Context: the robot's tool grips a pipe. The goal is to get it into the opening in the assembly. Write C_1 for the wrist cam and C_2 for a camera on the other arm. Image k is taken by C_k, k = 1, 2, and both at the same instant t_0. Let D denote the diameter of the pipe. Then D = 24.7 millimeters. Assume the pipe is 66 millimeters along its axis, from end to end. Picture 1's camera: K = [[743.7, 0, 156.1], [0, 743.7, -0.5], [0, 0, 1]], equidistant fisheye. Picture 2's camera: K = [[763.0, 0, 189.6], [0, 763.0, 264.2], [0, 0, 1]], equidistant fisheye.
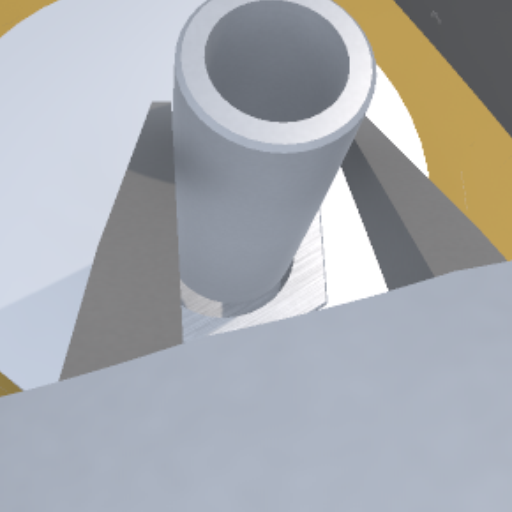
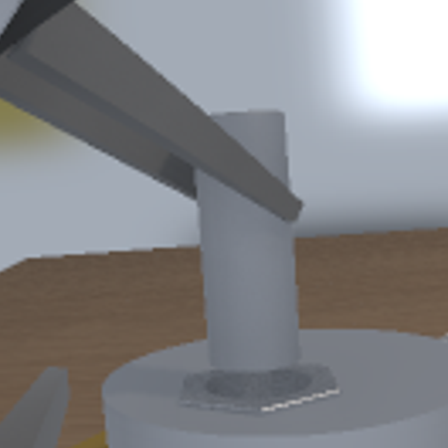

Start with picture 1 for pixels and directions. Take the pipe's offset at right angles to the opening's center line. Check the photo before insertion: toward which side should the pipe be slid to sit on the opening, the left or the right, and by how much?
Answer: The left, 1.2 mm
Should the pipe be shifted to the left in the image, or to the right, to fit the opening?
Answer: It should be shifted to the left.
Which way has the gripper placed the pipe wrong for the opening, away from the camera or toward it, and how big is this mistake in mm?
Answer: Toward the camera, 1.0 mm.
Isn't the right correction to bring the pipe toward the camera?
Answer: No
